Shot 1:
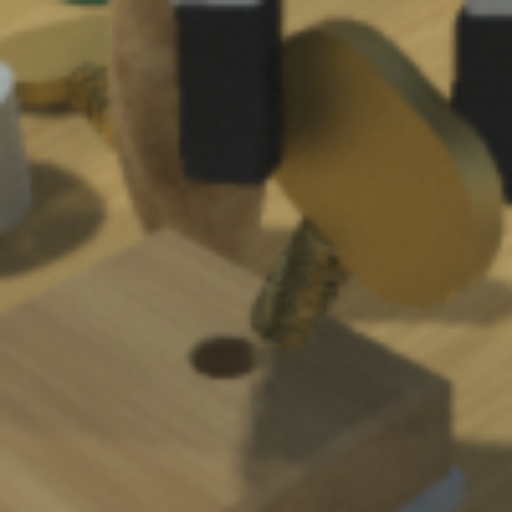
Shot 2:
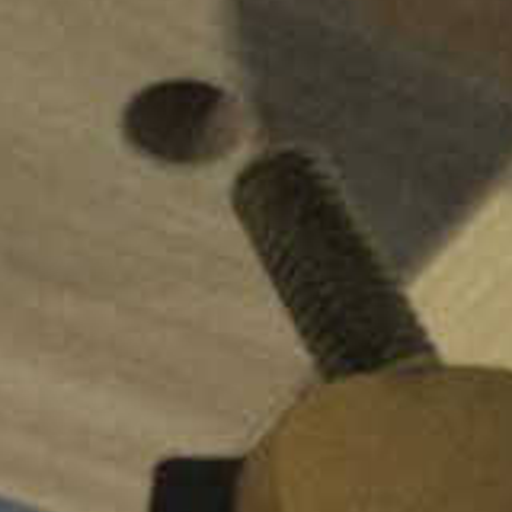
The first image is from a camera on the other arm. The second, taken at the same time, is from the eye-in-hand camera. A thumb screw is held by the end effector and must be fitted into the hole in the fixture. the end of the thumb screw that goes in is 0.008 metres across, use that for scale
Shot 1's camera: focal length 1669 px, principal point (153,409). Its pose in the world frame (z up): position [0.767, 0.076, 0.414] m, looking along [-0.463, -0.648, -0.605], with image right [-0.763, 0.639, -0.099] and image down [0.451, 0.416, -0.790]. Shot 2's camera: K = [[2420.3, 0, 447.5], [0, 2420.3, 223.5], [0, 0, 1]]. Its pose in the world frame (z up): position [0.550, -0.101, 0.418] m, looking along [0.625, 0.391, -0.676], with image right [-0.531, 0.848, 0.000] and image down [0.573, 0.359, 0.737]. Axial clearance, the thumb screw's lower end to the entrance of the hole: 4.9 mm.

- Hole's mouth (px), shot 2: (186,127)
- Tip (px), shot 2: (276,173)
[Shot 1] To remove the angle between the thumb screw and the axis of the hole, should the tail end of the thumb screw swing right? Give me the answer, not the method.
No
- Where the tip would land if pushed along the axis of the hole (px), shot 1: (281,358)
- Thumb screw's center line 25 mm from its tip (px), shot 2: (434,468)
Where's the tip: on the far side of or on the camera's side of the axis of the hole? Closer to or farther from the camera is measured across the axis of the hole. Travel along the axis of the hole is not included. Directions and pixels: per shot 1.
Camera's side
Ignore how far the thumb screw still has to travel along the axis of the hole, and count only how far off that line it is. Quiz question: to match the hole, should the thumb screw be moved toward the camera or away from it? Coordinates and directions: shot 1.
Away from it
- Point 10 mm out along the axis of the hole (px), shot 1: (221,285)
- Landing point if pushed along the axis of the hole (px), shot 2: (280,123)
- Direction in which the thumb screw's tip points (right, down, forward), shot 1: [-0.27, 0.52, 0.81]
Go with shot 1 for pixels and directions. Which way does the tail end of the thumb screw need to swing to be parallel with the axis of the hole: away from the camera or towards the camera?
Away
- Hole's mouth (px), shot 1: (227,354)
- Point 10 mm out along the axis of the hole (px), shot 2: (175,231)
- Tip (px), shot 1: (279,325)
